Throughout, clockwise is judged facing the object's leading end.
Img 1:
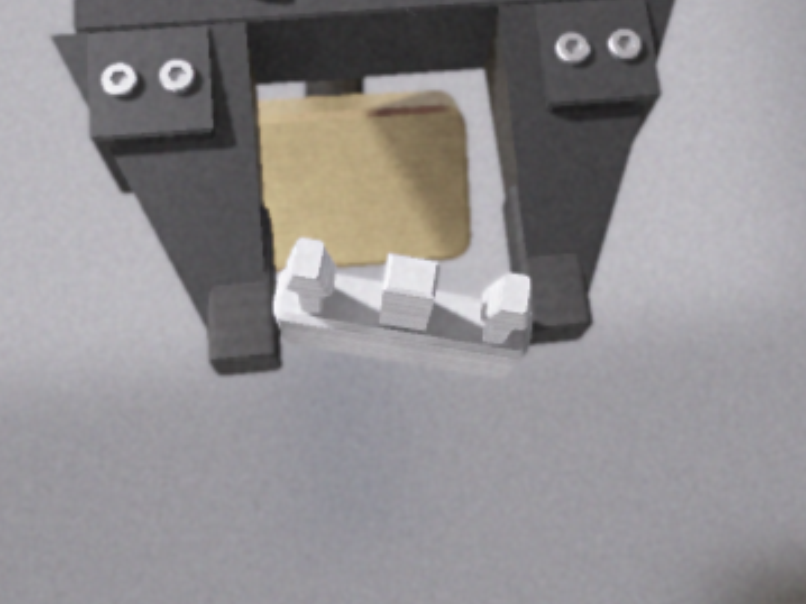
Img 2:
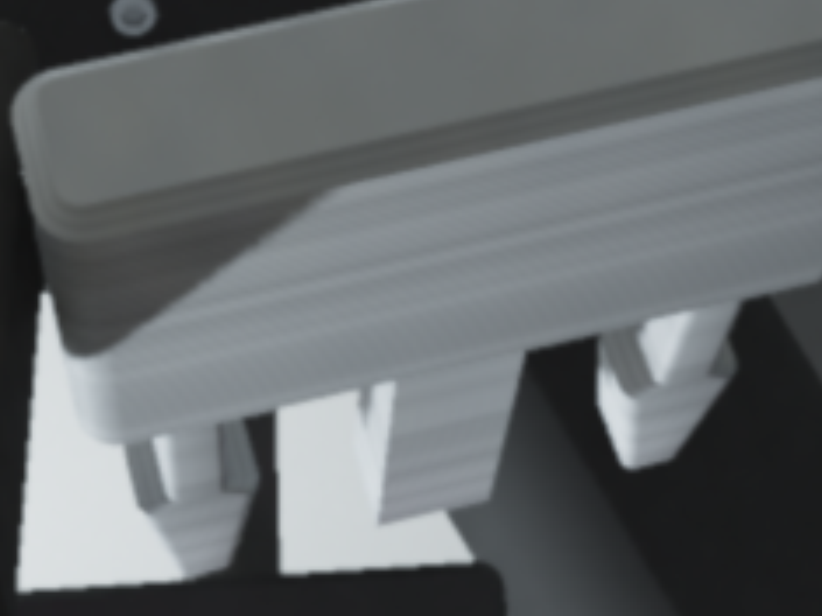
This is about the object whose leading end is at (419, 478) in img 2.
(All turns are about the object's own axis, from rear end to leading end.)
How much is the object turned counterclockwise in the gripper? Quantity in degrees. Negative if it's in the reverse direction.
-15
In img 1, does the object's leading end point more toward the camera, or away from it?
Toward
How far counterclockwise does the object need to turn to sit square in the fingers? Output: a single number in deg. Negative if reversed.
15
